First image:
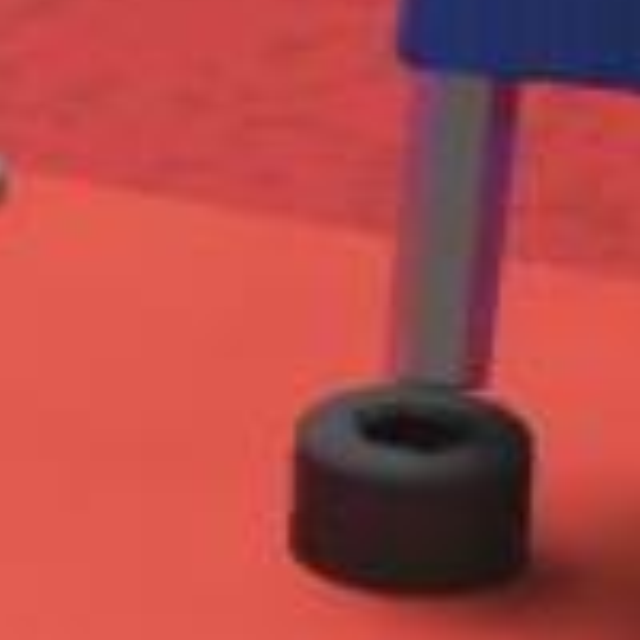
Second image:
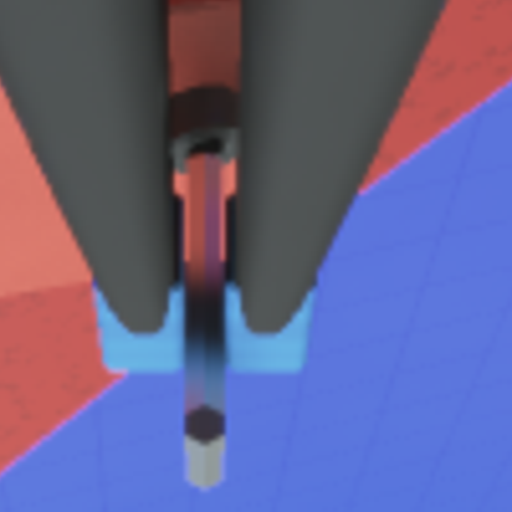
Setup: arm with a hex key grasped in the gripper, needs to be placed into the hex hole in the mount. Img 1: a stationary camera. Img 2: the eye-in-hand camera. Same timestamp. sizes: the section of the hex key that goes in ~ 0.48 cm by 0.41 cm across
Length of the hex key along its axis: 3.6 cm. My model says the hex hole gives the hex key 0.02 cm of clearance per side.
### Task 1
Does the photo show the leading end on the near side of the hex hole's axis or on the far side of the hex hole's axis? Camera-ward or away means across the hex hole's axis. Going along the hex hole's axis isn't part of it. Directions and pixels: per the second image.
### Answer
Near side
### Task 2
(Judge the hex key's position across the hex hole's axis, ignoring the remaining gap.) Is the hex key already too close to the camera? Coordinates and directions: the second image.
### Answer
Yes
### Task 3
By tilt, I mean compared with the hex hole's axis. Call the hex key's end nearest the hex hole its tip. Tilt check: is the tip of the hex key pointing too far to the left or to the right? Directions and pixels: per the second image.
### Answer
right
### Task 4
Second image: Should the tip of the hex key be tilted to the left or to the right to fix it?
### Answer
The tip should be tilted to the left.
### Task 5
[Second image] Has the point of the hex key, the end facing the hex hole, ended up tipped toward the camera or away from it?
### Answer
Away from it
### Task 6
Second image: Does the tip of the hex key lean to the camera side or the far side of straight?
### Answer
It leans to the far side, by 4°.
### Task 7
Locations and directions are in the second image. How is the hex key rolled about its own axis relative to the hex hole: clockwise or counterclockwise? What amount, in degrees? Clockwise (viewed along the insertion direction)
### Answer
Unclear from this view: somewhere between 12 degrees clockwise and 17 degrees counterclockwise. A closer look or another angle would help.
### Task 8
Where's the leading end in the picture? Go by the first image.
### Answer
(434, 385)
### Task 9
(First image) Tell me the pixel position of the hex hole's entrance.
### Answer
(415, 426)
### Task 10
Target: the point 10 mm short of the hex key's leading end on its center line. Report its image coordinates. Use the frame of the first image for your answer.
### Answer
(459, 151)
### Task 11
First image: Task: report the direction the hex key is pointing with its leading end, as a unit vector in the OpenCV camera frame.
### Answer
[-0.10, 0.95, 0.31]
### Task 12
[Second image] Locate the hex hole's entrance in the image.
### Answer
(208, 151)
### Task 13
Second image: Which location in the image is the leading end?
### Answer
(204, 162)
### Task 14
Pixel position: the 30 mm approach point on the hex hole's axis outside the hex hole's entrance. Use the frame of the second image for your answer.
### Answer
(285, 382)
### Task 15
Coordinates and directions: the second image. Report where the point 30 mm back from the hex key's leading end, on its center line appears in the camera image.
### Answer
(204, 404)
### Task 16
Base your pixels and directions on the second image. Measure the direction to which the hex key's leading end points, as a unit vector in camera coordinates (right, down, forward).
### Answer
[0.00, -0.97, 0.24]
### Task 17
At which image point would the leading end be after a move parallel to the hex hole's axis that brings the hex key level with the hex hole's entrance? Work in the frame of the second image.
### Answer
(200, 150)
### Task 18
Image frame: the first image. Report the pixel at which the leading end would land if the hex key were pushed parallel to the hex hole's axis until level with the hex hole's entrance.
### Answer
(432, 420)
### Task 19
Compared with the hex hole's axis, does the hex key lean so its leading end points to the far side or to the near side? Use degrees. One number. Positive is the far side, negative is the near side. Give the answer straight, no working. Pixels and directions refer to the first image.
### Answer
-16
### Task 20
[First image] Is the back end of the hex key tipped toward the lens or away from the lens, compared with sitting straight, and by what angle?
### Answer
Away from the lens, 16°
